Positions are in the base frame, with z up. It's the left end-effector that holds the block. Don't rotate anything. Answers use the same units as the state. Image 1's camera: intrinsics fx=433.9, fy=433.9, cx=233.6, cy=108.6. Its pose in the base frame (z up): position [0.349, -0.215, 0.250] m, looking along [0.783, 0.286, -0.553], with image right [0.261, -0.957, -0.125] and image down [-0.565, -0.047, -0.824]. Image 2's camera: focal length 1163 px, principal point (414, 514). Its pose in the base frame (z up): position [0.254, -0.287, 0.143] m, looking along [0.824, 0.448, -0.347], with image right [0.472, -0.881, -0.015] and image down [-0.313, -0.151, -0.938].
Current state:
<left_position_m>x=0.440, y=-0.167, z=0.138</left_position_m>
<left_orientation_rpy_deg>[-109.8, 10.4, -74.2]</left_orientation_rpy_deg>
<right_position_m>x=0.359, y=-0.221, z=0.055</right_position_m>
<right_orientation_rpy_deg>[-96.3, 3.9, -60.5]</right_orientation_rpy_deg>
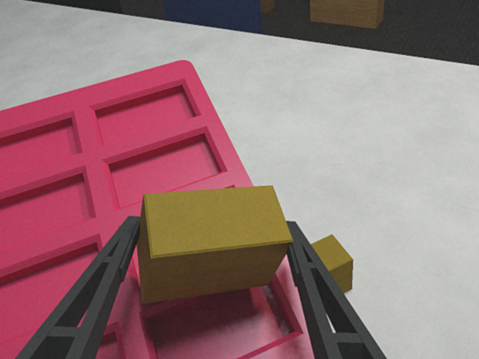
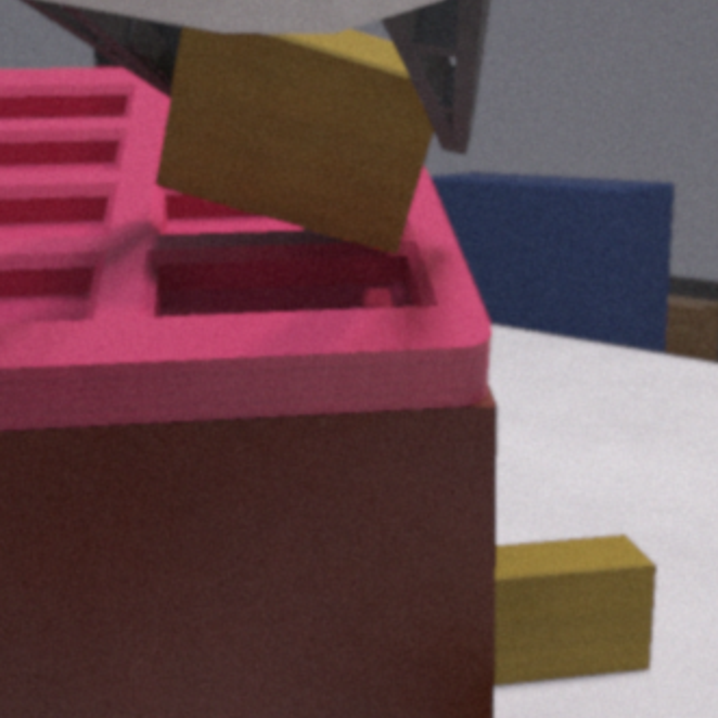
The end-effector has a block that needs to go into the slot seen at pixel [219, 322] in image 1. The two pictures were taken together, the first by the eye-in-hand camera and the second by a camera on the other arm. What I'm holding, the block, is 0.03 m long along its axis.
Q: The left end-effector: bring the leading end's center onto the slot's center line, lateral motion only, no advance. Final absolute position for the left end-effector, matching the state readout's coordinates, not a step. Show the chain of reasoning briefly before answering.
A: Now at x=0.440, y=-0.167, z=0.138
Move by x=-0.014, y=-0.010, z=-0.005
x: 0.440 - 0.014 = 0.426
y: -0.167 - 0.010 = -0.177
z: 0.138 - 0.005 = 0.133
Answer: x=0.426, y=-0.177, z=0.133

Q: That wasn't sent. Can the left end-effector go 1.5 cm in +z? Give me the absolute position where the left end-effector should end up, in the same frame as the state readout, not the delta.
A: x=0.440, y=-0.167, z=0.153
